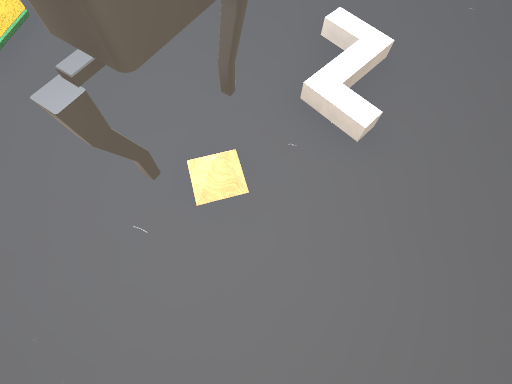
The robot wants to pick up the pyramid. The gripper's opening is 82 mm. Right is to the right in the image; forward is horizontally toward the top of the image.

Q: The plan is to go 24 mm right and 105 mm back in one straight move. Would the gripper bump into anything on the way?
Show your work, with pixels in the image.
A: Path of the gripper's tip: (193, 129) to (218, 274)
Height above the table: 38 mm to 38 mm
Nothing is in the way.
Answer: No.
